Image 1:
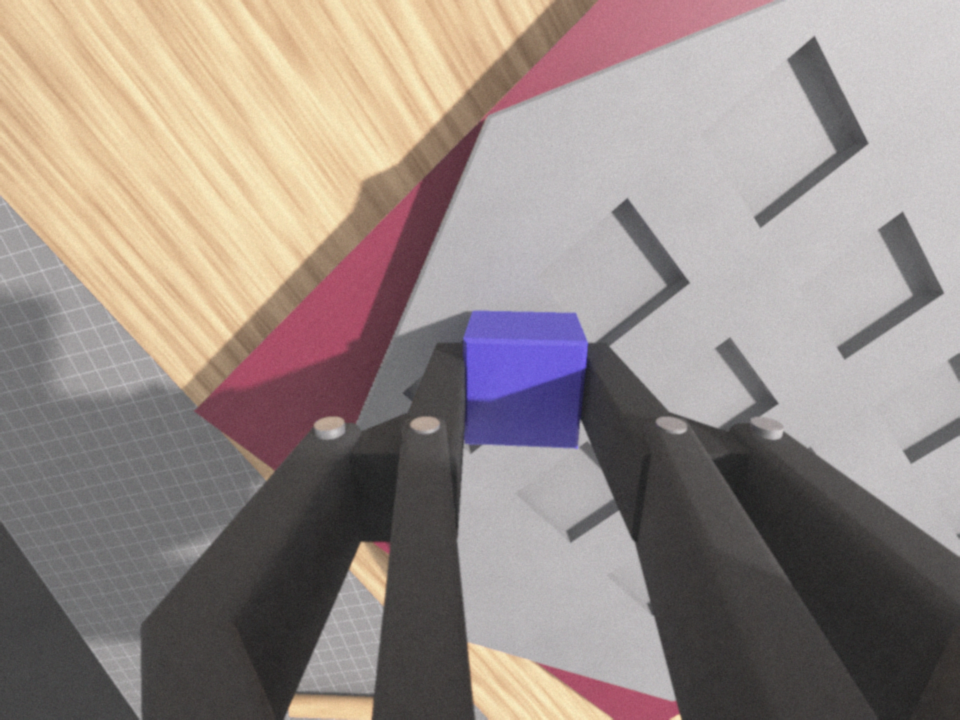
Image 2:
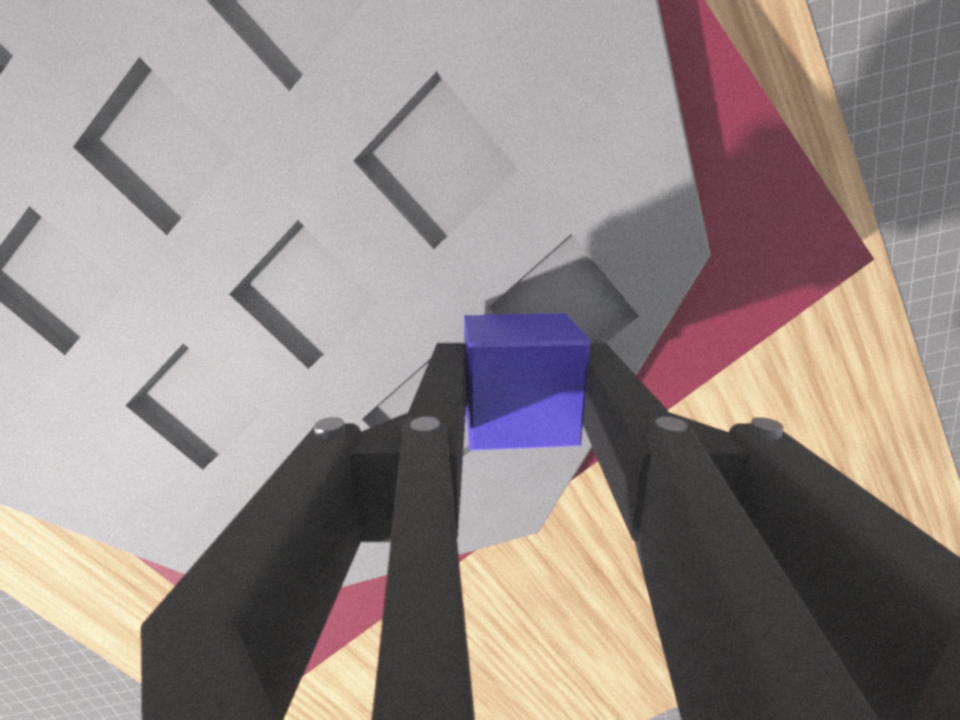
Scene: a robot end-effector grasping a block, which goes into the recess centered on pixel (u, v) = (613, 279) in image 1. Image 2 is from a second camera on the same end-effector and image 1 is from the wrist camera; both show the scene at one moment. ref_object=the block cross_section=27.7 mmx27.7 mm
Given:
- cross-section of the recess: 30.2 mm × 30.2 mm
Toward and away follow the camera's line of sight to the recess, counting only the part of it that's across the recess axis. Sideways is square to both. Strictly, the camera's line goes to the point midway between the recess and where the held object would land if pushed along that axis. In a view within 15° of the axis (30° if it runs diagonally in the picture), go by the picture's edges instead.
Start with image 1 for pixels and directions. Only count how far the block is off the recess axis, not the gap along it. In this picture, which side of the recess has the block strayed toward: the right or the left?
It has strayed toward the left.
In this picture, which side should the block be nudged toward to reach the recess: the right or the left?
It should be nudged toward the right.
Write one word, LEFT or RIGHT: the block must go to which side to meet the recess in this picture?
RIGHT
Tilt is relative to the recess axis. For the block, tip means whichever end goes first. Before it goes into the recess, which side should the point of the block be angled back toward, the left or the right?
It should be angled back toward the left.
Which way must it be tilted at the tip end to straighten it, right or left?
left
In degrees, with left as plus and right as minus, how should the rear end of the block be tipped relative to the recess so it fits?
-4°
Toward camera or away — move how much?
5 mm toward the camera.
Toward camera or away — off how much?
5 mm away from the camera.
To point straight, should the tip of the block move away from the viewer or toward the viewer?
toward
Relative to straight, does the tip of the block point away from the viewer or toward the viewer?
away
